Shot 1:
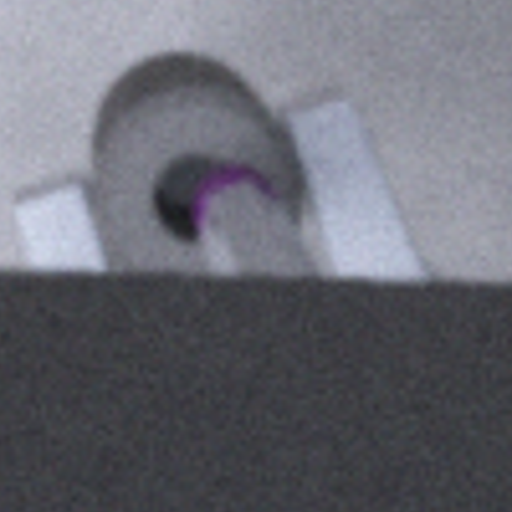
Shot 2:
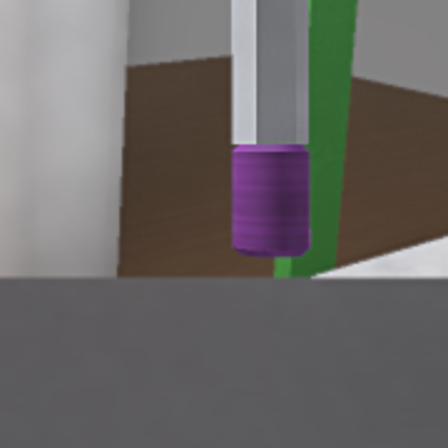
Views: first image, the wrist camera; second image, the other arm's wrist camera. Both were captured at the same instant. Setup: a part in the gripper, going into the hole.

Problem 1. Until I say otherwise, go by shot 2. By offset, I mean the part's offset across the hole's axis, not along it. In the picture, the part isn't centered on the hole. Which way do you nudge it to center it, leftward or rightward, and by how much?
Leftward, 4.3 mm

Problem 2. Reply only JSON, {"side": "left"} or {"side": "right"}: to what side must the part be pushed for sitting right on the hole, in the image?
{"side": "left"}
